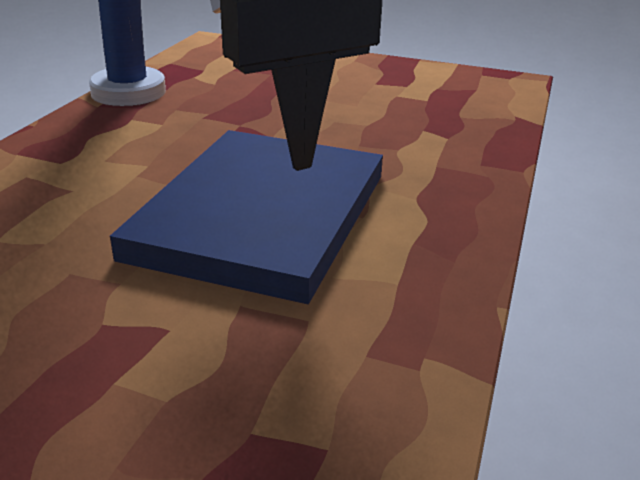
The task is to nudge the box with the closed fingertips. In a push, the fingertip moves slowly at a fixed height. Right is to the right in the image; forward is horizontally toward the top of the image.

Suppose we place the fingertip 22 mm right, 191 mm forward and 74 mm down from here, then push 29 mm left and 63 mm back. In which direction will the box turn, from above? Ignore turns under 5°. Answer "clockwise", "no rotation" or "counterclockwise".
no rotation
